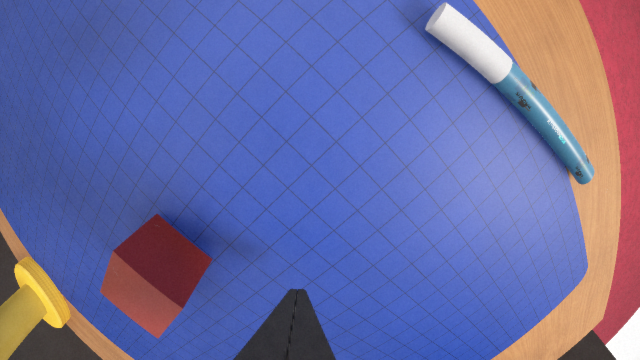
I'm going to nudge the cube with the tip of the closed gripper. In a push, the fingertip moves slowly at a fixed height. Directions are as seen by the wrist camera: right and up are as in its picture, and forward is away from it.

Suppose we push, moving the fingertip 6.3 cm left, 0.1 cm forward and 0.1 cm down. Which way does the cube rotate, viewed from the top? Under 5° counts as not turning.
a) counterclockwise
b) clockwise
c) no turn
c

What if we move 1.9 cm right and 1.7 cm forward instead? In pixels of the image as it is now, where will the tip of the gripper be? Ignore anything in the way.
[336, 279]

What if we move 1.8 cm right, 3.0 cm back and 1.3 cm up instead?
[341, 295]
